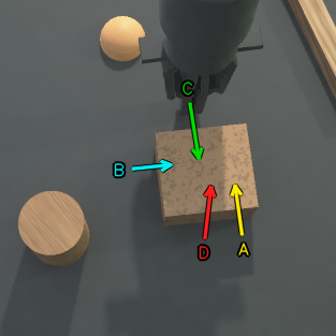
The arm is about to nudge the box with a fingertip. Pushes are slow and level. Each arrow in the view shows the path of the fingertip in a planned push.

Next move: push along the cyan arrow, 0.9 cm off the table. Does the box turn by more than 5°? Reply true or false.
true

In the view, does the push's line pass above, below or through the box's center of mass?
Above it

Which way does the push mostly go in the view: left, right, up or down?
right

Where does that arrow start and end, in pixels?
From (133, 168) to (170, 164)
